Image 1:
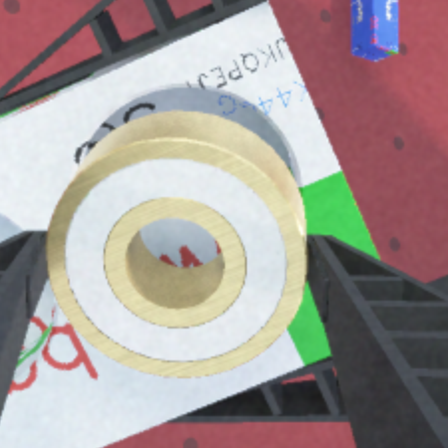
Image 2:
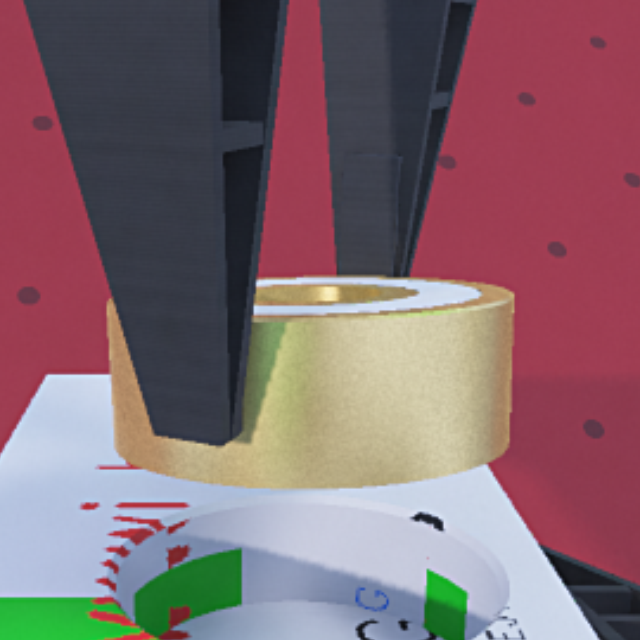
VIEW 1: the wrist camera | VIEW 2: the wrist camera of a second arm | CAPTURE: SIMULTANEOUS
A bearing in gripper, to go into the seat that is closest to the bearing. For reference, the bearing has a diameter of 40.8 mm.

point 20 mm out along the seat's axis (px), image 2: [310, 393]
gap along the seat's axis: 15 mm
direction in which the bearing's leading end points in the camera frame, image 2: [0.02, 0.97, 0.24]
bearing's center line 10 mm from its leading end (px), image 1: [177, 251]
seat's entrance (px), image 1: [185, 198]
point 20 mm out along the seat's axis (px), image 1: [183, 235]
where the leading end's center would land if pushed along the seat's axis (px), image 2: [306, 568]

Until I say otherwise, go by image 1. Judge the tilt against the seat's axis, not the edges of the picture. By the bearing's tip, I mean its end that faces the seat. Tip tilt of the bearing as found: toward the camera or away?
As found, the tip is tilted 3.9° toward the camera.
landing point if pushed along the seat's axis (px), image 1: [185, 198]
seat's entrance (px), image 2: [306, 568]

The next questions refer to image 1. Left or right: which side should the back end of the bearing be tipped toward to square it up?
Right
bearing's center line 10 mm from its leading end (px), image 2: [308, 341]
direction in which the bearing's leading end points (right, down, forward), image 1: [0.10, -0.32, 0.94]
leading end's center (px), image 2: [309, 436]
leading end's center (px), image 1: [184, 226]

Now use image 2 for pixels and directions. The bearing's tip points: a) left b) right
b

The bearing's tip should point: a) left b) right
a
